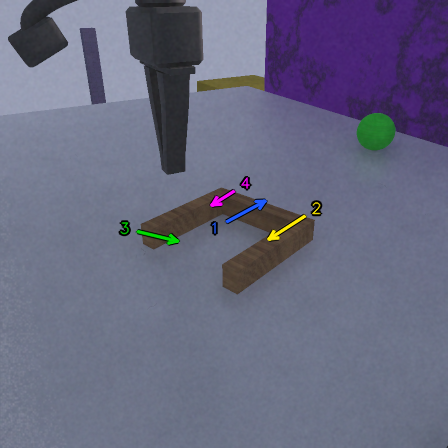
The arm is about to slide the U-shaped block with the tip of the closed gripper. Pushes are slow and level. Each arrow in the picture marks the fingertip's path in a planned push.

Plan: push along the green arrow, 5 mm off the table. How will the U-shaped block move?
It slides, and turns counterclockwise by about 15° (seen from above).
